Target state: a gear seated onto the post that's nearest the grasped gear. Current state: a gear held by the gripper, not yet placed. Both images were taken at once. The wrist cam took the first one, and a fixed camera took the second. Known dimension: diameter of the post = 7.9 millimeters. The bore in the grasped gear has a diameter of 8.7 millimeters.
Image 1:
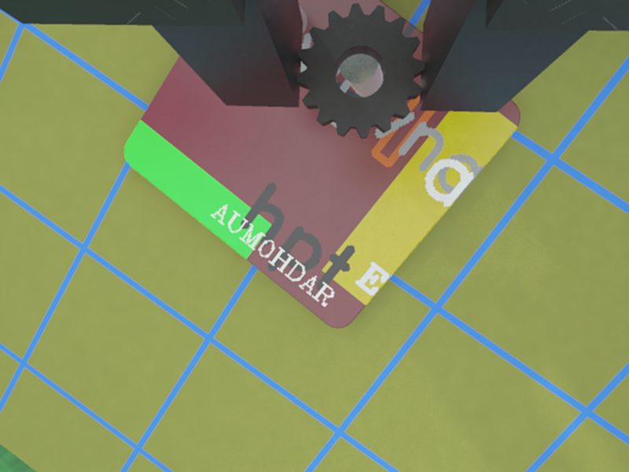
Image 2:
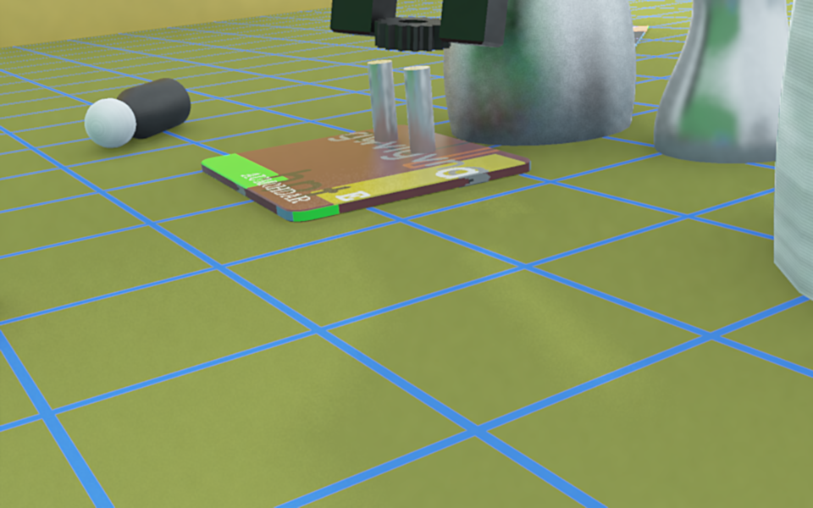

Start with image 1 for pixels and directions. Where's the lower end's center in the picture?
[359, 78]
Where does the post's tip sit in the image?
[358, 63]
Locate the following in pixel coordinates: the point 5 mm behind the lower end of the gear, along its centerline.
[359, 73]
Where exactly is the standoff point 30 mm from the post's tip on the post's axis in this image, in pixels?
[337, 24]
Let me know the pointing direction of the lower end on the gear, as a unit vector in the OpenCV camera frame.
[0.09, -0.17, 0.98]
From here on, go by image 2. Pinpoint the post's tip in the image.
[416, 67]
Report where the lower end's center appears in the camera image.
[412, 46]
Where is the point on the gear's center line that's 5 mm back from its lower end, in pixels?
[413, 28]
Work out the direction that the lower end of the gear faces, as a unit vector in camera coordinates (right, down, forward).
[-0.01, 0.93, 0.36]
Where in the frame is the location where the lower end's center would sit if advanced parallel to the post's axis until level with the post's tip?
[414, 69]
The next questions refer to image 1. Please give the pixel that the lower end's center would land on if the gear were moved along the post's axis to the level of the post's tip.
[363, 83]
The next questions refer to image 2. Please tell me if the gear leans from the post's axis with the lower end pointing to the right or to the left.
Left
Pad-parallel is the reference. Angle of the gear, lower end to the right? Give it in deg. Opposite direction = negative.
0
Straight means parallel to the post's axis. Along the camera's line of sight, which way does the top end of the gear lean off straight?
Toward the camera
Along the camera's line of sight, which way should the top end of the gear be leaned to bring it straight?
Away from the camera
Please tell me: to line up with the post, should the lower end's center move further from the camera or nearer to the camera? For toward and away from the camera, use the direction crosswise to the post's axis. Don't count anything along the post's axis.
Further
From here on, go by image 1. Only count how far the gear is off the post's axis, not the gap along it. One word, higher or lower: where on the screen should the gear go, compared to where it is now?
higher
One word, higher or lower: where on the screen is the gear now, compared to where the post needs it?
lower
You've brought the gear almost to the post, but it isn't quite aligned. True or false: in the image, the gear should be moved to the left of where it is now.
True
